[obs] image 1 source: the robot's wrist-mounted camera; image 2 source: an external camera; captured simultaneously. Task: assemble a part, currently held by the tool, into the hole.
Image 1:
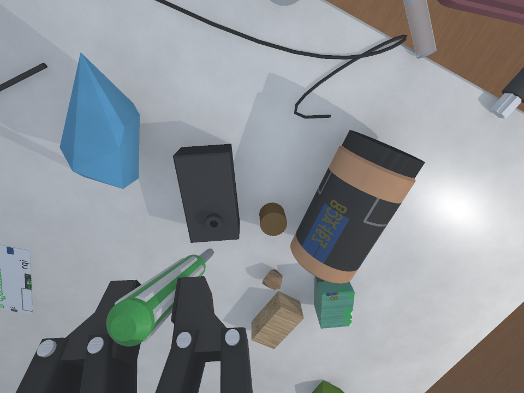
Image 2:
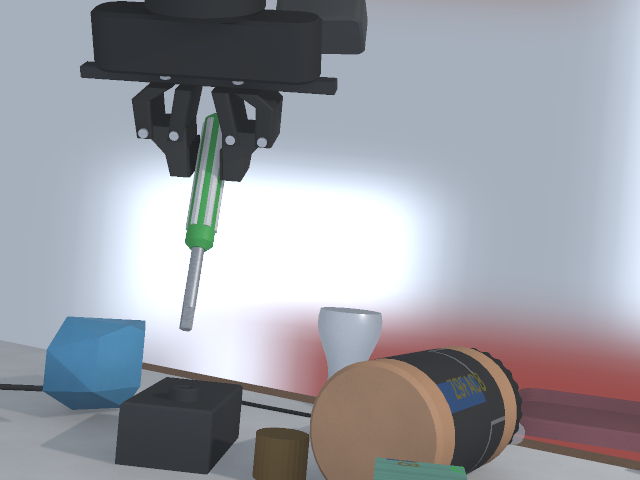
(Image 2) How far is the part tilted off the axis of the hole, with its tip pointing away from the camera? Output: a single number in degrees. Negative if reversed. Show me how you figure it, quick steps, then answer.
If it were straight, the part would be seen about 83° from end-on
It's seen about 109° from end-on
Its rear end leans 109 - 83 = 26° away from the camera, so its tip points toward the camera
Answer: -26

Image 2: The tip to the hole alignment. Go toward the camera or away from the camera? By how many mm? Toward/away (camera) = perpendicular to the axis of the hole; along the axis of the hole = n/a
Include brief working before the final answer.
Image 2: tip at (185, 329), hole at (184, 386)
Image 1: tip at (210, 252), hole at (213, 224)
Let g be the gap along the axis, d the offset away from image 2's camera, and s the offset to the right in image 2
s ≈ -1.7 mm
In image 2 it looks 25.3 mm out along the axis: 0.98 g + 0.17 d = 25.3
In image 1 it looks 19.7 mm out along the axis: 0.52 g - 0.73 d - 0.45 s = 19.7
Solving: g = 27.0 mm, d = -6.7 mm
Answer: 6.7 mm away

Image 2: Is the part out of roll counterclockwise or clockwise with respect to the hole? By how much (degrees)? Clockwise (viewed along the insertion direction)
Can't tell exactly from this view: probably between 13° clockwise and 22° counterclockwise. I'd look again from closer, or from another side.

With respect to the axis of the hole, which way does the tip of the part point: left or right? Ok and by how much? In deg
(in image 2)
4° left
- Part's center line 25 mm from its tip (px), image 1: (201, 259)
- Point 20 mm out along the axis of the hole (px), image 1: (210, 238)
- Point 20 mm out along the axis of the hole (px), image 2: (187, 343)
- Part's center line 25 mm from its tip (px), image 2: (193, 278)
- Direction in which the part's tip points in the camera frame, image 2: [-0.09, 0.89, -0.44]
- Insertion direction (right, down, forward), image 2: [-0.09, 1.00, 0.00]
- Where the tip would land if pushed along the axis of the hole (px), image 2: (180, 389)
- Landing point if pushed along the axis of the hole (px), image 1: (214, 231)

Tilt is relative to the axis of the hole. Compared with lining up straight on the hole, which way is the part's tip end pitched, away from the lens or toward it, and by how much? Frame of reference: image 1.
Away from the lens, 24°

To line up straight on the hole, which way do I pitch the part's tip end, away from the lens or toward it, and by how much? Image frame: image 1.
Toward the lens, 24°
